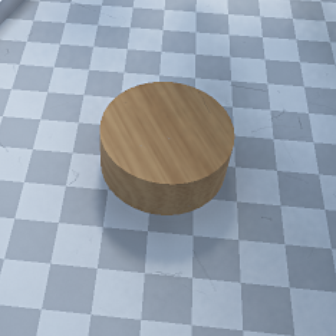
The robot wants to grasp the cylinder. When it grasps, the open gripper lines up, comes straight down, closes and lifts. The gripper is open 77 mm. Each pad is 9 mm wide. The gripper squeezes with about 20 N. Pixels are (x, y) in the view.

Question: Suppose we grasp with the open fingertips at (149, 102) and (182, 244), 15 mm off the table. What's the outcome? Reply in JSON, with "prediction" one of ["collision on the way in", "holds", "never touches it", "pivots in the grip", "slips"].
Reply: {"prediction": "collision on the way in"}
